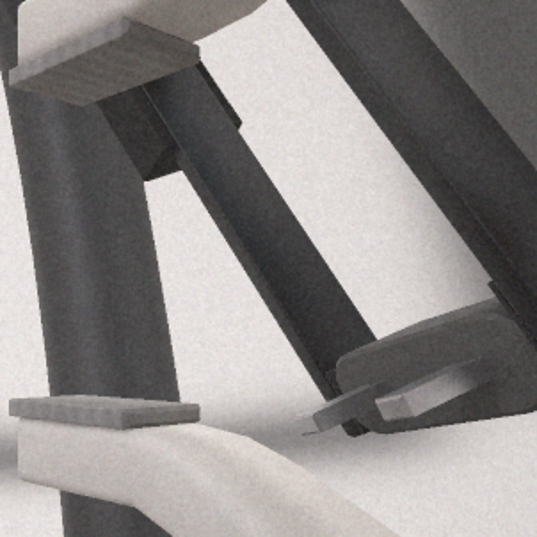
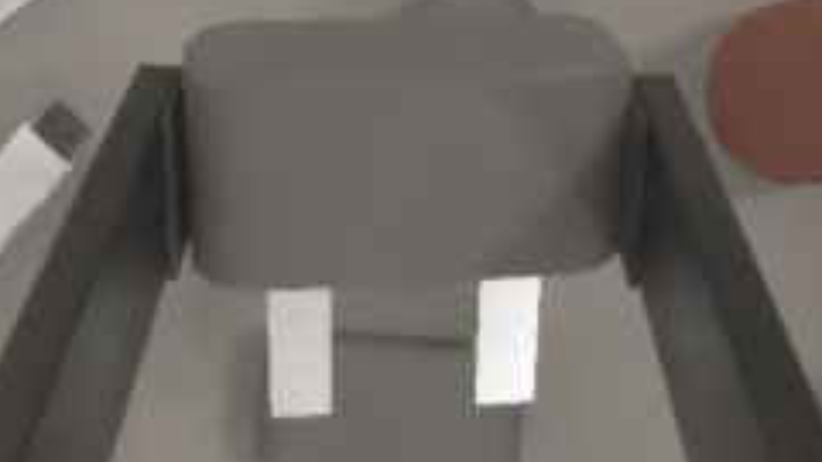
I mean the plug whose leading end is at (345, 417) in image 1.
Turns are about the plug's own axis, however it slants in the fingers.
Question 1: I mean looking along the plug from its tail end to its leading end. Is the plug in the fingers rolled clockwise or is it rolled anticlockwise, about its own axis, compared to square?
Anticlockwise
